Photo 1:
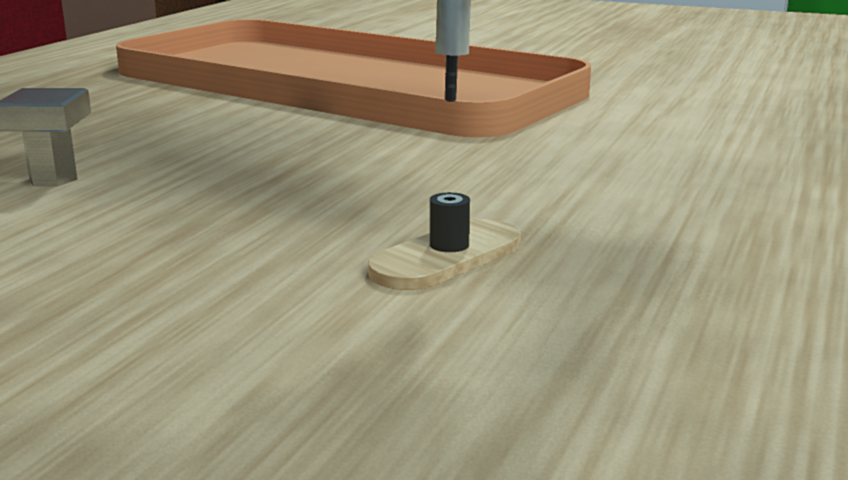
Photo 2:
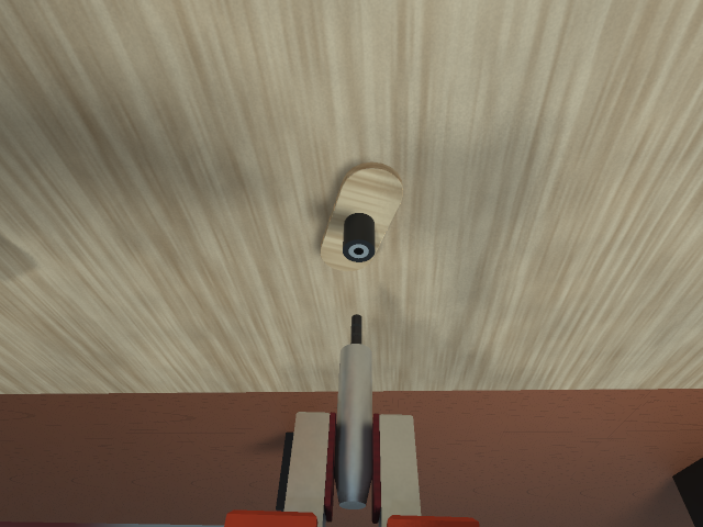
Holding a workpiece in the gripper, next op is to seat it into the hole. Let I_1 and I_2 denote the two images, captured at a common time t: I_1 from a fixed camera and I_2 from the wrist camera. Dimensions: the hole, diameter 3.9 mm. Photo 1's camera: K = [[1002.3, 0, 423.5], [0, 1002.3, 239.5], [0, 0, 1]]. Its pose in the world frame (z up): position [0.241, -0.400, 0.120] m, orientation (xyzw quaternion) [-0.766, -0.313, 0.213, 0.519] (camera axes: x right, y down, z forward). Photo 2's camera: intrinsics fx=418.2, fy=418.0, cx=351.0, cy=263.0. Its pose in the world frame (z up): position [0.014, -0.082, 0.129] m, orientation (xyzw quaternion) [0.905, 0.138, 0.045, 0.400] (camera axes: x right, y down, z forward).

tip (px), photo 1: (450, 101)
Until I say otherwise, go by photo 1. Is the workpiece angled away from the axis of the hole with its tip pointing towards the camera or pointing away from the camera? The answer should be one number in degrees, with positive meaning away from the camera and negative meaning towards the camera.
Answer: -2.8
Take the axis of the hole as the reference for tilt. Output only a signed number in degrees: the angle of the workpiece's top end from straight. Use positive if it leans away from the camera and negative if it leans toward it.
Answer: 2.8
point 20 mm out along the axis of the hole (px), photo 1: (450, 134)
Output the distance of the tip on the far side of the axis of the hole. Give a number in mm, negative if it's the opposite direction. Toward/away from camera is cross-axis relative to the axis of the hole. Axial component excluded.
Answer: 0.1
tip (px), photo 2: (356, 316)
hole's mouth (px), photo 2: (358, 251)
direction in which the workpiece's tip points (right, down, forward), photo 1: [-0.03, 0.95, 0.32]
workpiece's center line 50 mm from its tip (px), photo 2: (353, 478)
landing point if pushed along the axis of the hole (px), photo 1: (449, 198)
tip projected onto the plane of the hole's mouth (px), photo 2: (358, 251)
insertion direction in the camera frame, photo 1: [0.00, 0.93, 0.37]
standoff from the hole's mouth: 30.0 mm
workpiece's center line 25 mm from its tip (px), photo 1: (453, 13)
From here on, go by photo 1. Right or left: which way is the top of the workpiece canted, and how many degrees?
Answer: Right, 1.5 degrees
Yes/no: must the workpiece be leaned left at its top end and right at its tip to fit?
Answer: yes
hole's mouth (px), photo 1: (449, 198)
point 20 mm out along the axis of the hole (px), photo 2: (357, 292)
